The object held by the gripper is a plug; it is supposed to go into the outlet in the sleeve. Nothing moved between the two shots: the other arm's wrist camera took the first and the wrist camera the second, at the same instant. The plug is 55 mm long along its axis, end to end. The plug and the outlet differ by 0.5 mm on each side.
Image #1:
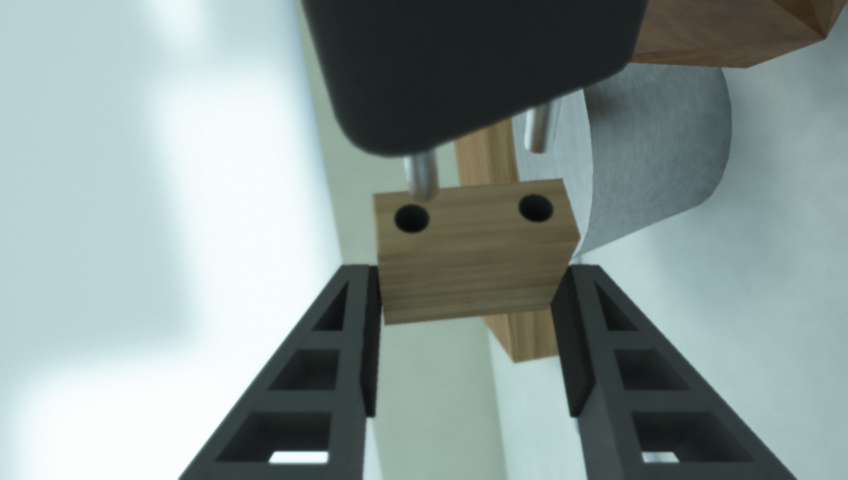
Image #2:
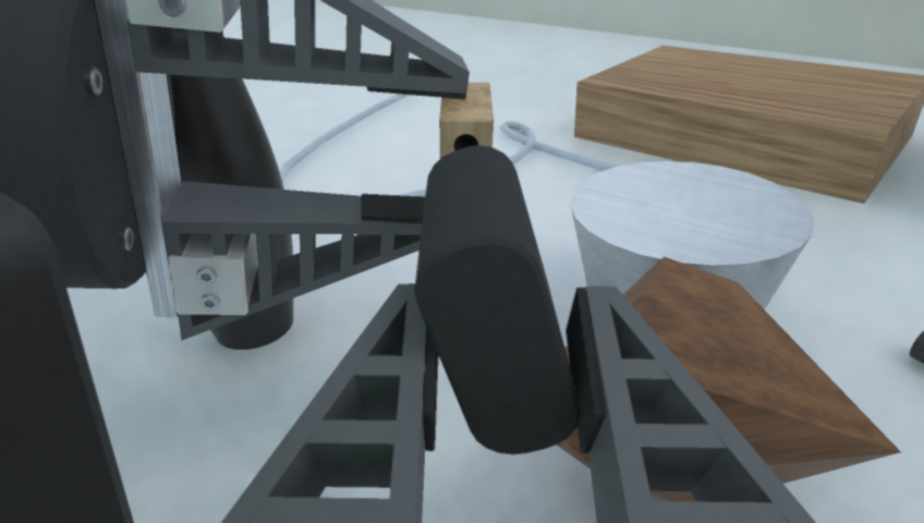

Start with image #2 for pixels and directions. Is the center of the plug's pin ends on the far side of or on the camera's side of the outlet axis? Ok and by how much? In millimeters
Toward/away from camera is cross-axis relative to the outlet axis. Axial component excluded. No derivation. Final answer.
far side, 2 mm
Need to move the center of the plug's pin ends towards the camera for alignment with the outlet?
yes
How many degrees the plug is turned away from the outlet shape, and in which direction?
18° counterclockwise
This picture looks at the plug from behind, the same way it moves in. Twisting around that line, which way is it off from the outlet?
Counterclockwise.
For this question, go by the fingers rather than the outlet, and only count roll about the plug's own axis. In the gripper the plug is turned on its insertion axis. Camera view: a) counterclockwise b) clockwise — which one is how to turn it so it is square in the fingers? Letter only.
b
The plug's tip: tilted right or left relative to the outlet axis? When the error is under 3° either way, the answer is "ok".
ok
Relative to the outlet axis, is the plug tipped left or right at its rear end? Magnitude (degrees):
right, 1°
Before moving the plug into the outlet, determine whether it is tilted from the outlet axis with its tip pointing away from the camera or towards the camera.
away
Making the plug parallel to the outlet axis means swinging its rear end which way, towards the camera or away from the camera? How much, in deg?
away, 5°
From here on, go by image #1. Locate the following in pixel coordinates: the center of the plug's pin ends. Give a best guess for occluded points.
(482, 168)
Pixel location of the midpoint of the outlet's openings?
(474, 213)
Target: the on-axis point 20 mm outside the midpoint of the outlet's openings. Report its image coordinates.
(489, 116)
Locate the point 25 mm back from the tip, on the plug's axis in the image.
(485, 20)
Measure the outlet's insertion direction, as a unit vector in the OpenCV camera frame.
[-0.02, 0.53, 0.85]
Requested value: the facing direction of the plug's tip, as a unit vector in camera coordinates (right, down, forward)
[0.08, 0.53, 0.84]
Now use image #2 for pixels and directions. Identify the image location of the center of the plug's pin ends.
(486, 203)
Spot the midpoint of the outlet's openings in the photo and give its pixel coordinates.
(465, 185)
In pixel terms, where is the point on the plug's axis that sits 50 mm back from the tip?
(500, 339)
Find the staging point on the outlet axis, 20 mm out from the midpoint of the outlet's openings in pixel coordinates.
(465, 232)
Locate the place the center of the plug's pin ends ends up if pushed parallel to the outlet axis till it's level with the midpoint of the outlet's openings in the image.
(485, 192)
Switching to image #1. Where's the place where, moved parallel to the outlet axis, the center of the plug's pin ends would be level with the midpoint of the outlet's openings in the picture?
(479, 189)
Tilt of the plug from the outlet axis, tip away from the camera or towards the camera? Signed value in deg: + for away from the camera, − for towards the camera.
1
